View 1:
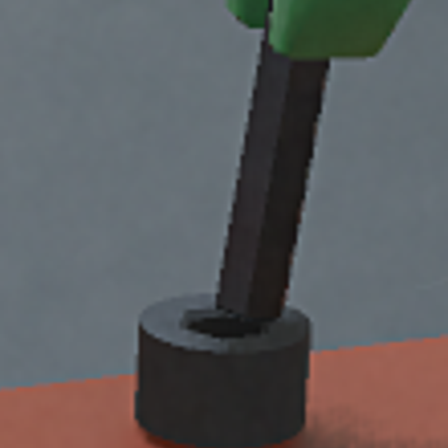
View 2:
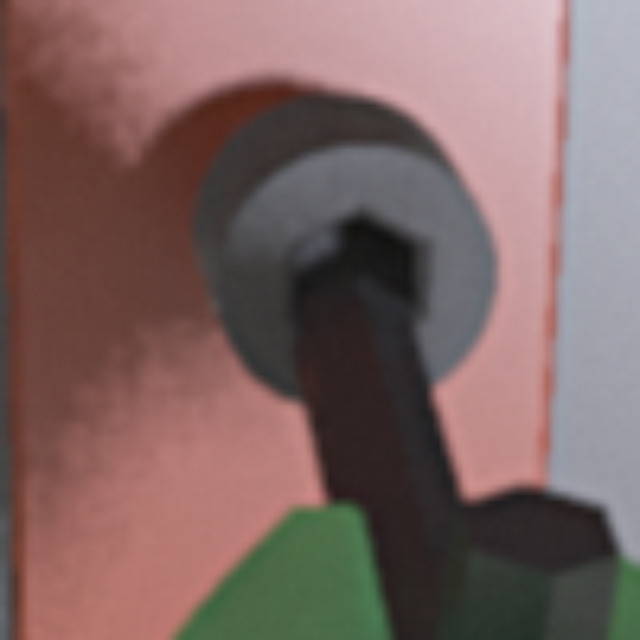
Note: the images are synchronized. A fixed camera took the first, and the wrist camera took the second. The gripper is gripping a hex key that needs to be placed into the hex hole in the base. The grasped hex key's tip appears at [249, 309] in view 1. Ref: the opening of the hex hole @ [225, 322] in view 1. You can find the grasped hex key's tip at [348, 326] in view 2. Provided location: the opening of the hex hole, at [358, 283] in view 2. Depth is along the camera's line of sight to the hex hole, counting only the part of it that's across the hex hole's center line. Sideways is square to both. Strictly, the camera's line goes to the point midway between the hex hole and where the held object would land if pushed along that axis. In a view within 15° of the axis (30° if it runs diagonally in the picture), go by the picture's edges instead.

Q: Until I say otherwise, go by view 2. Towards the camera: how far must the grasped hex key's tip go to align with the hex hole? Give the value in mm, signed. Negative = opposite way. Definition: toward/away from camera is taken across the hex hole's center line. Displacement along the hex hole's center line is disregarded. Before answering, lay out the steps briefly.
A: View 2: tip at [348, 326], hex hole at [358, 283]
View 1: tip at [249, 309], hex hole at [225, 322]
Let g be the gap along the axis, d the offset away from view 2's camera, and s the offset to the right in view 2
s ≈ -1.5 mm
In view 2 it looks 2.0 mm out along the axis: 0.41 g + 0.91 d + 0.01 s = 2.0
In view 1 it looks 1.4 mm out along the axis: 0.94 g + 0.26 d + 0.21 s = 1.4
Solving: g = 1.4 mm, d = 1.6 mm
Answer: 1.6

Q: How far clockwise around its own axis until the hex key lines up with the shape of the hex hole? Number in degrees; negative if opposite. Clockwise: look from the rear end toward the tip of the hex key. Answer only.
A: -3

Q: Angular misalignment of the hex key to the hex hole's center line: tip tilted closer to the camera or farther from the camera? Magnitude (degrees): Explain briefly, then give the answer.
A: Tip at [348, 326]
30 mm back along its center line: [422, 615]
If it were straight, that would be at [453, 562]
The difference has a component of 37.5 px farther from the camera
At about 17.77 px/mm, that's 37.5 / 17.77 = 2.1 mm
Its rear end leans asin(2.1 / 30) = 4° that way, so its tip points closer to the camera
Answer: 4° closer

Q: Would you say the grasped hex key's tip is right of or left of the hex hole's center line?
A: left
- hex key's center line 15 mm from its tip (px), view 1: [276, 161]
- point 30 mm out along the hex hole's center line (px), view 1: [244, 19]
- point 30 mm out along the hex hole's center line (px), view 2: [465, 510]
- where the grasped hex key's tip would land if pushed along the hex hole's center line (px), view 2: [344, 317]
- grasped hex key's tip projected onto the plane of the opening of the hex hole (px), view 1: [248, 322]

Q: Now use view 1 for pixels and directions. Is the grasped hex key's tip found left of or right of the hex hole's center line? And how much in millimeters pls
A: 2.2 mm right
